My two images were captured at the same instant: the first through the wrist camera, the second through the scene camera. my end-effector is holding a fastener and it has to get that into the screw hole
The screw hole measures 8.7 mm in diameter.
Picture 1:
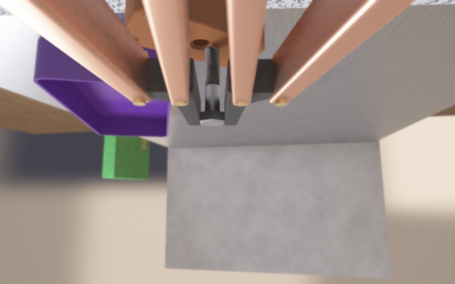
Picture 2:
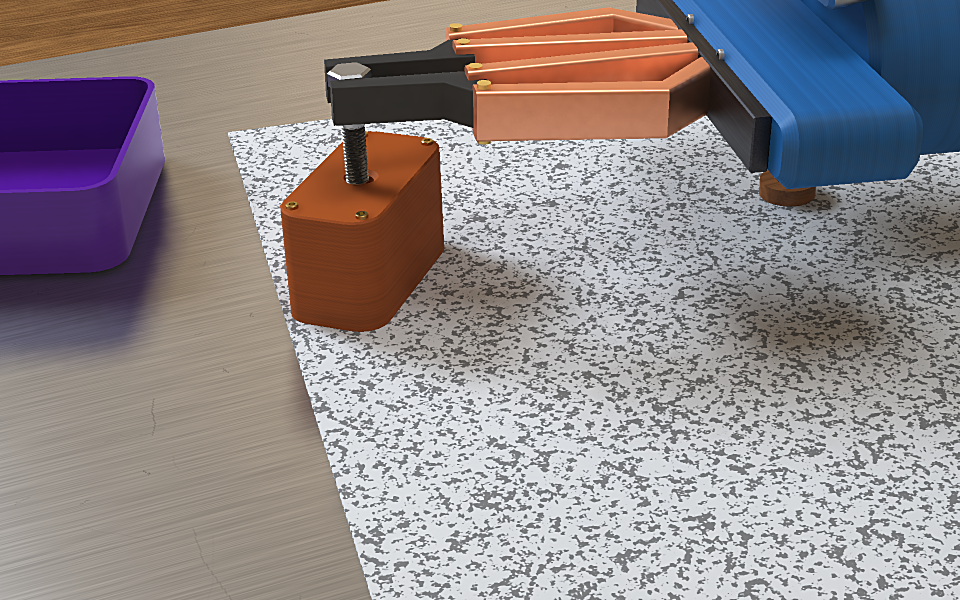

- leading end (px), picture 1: [212, 49]
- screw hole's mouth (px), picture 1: [201, 44]
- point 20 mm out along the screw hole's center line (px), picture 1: [201, 81]
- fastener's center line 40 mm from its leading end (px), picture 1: [212, 123]
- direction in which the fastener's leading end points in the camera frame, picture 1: [-0.01, -0.99, 0.16]
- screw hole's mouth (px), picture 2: [361, 176]
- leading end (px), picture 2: [357, 180]
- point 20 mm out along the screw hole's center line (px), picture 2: [357, 122]
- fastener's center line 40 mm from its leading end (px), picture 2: [348, 70]
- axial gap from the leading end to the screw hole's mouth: 1.4 mm
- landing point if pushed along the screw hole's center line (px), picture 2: [357, 184]
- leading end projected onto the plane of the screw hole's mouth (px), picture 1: [212, 46]
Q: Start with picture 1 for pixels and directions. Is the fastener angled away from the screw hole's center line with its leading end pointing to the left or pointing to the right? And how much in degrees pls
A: 0°
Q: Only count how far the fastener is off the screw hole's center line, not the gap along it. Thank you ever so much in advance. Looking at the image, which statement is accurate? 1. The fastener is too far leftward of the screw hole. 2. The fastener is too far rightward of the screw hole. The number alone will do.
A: 2
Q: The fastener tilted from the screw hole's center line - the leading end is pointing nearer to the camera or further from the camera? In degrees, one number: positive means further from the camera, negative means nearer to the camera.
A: 0
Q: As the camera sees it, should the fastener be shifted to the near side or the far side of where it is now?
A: the near side
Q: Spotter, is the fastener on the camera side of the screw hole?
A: No
